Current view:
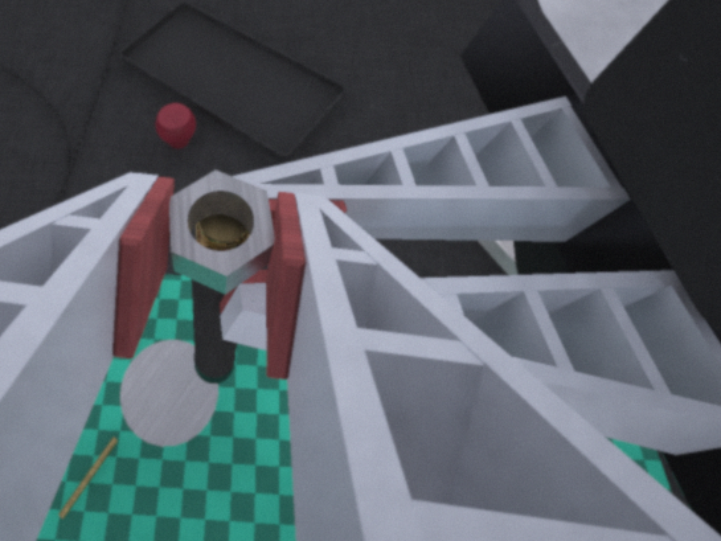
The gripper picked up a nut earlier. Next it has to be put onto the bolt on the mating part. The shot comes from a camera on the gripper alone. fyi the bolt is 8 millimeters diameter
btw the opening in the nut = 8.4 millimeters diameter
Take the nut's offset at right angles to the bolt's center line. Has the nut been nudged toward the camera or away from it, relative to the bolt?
Toward it
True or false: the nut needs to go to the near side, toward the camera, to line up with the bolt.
False
